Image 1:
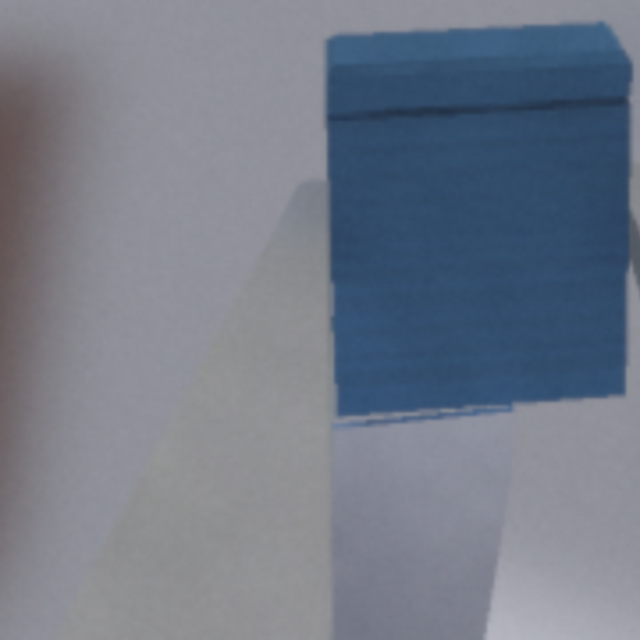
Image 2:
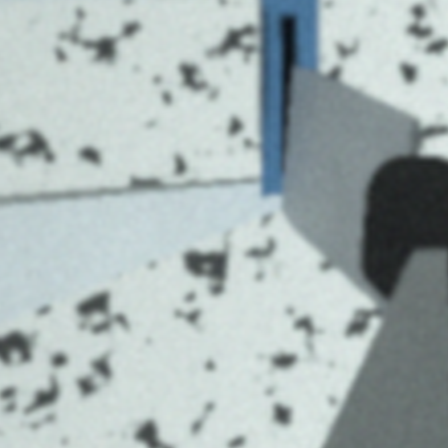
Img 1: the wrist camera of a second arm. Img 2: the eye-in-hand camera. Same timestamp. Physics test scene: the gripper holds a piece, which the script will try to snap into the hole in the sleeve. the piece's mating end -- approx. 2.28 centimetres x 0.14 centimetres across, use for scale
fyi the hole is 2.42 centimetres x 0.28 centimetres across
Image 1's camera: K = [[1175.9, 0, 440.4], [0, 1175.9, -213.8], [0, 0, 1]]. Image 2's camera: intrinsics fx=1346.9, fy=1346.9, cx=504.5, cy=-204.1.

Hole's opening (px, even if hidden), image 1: (477, 376)
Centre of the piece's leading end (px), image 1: (419, 418)
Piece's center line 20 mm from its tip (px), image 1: (406, 536)
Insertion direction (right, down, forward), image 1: [-0.01, -0.98, -0.19]
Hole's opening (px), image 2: (289, 93)
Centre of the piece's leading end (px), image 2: (289, 138)
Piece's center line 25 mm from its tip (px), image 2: (336, 170)
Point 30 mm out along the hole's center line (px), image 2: (293, 110)
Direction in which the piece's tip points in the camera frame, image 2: [-0.40, 0.06, 0.91]
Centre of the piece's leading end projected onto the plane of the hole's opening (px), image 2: (289, 135)
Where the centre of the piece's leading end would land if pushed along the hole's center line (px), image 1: (419, 381)
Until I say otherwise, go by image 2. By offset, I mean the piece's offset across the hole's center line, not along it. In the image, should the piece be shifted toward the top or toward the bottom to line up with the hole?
Toward the top
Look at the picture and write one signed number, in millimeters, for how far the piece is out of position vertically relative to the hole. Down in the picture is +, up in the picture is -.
+6.4 mm
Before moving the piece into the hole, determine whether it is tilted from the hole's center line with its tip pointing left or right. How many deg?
14° left
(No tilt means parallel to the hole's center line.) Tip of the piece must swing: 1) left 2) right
2
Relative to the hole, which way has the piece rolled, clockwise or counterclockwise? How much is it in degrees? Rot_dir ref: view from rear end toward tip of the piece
5° clockwise
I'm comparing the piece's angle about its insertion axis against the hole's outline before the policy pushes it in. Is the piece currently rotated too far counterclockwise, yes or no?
No.
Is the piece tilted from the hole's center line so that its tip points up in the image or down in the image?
Up
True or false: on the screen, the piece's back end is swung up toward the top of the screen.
False
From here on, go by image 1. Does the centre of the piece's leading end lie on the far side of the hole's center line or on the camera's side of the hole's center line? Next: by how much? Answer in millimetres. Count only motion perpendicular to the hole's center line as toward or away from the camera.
0.7 mm to the camera's side
